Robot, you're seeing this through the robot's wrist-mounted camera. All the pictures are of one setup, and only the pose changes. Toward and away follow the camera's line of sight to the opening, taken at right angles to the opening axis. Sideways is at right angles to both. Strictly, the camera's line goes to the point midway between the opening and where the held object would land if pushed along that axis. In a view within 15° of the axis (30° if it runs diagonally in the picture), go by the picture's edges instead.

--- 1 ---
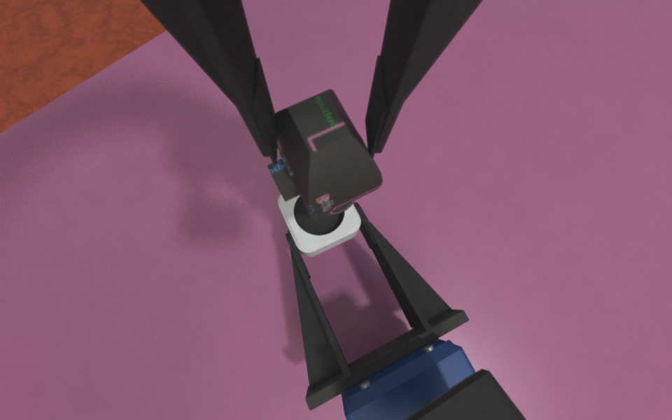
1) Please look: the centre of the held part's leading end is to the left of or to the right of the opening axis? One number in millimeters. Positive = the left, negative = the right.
-6.0

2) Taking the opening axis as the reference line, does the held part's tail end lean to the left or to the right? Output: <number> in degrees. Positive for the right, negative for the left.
-4

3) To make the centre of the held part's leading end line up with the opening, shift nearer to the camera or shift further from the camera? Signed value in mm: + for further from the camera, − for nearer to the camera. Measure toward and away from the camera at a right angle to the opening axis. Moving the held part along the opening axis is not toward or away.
-3.0

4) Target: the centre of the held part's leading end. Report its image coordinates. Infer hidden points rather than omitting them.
[329, 188]

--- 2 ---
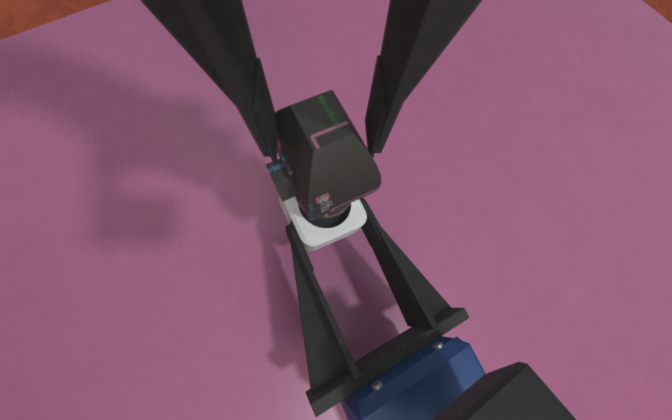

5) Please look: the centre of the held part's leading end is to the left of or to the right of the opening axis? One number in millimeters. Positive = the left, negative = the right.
2.6

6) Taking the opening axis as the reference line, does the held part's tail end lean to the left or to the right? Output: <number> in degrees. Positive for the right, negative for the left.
-10

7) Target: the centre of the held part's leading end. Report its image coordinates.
[324, 191]

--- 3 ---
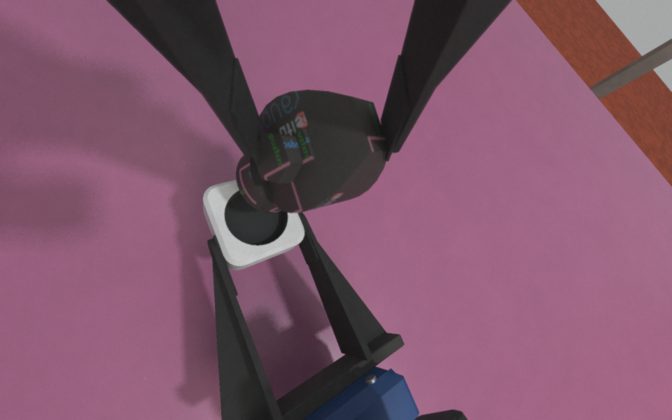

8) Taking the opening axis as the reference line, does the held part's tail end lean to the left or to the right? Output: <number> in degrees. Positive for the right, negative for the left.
23

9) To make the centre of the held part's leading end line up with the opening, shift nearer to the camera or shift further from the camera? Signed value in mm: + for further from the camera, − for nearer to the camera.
-9.7

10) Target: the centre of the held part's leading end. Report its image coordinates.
[263, 182]

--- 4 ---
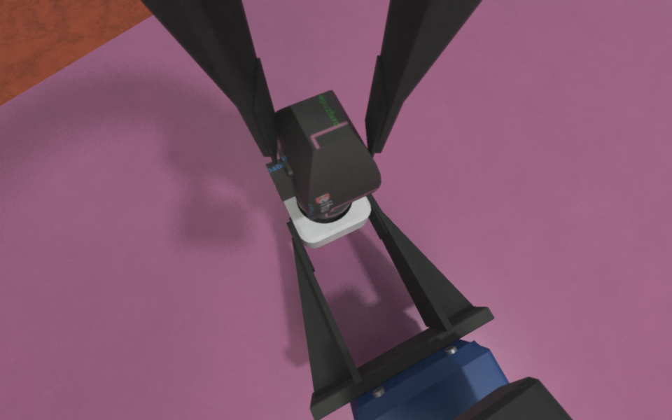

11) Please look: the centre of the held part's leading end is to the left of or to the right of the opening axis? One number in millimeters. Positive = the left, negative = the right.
0.0

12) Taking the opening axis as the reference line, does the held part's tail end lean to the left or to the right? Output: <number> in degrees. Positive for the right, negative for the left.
0

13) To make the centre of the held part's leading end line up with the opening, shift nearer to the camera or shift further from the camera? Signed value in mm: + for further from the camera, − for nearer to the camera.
0.0

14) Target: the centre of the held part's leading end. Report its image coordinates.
[324, 191]

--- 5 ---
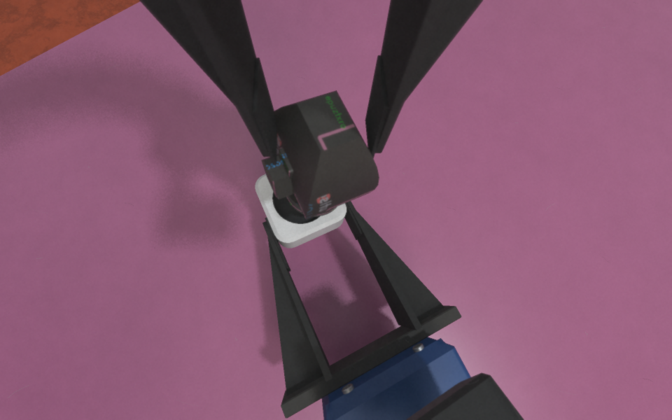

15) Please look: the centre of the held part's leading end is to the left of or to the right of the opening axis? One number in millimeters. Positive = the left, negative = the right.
-7.0

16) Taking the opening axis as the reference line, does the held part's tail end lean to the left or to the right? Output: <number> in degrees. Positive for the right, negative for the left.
4

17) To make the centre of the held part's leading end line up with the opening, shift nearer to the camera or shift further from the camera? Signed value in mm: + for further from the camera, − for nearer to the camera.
-0.1

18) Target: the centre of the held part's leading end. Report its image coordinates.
[314, 189]

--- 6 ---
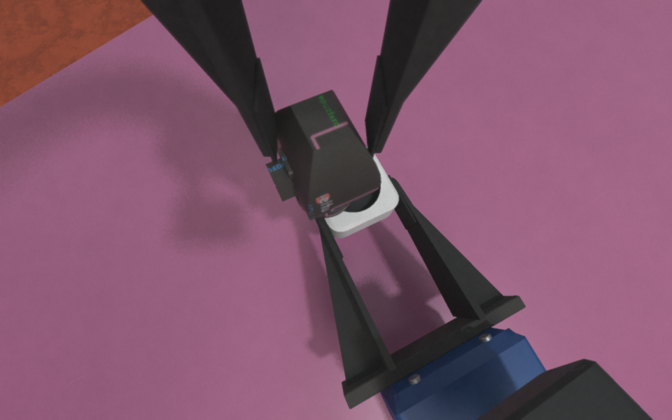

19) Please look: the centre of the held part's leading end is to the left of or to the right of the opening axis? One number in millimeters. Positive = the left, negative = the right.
13.6

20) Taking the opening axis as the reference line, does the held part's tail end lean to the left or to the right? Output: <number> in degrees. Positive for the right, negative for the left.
0

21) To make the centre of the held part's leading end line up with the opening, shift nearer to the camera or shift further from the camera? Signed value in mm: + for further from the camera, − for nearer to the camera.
5.6

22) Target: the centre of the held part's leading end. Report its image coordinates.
[324, 191]

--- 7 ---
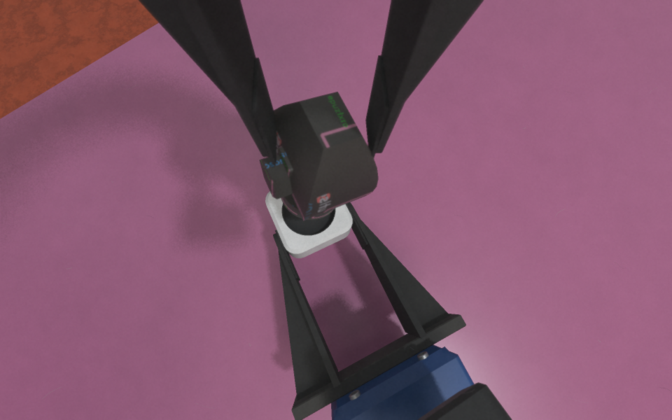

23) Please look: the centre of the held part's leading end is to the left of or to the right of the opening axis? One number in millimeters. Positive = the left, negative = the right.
-2.1

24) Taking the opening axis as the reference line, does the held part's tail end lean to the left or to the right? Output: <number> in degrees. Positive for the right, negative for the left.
10

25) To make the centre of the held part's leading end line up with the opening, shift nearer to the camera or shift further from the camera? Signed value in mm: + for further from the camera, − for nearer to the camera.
-2.3

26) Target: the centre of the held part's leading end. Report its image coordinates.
[309, 192]

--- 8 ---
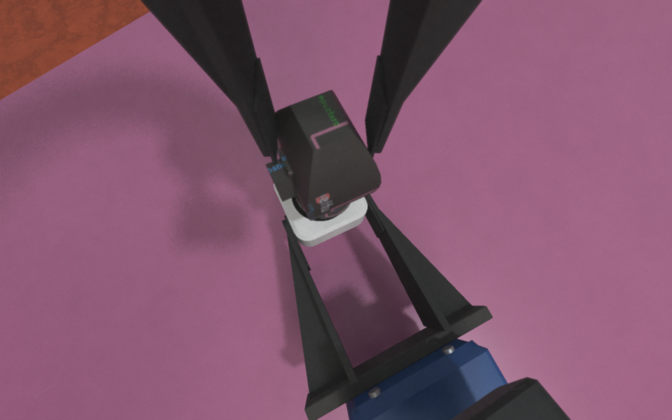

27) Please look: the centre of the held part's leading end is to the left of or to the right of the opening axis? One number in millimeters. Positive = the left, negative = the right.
-2.0

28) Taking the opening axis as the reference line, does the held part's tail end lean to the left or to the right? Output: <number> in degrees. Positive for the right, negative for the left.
0

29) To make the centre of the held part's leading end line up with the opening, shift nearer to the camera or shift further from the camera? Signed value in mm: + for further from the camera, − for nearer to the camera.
0.5

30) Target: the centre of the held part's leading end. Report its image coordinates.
[324, 191]
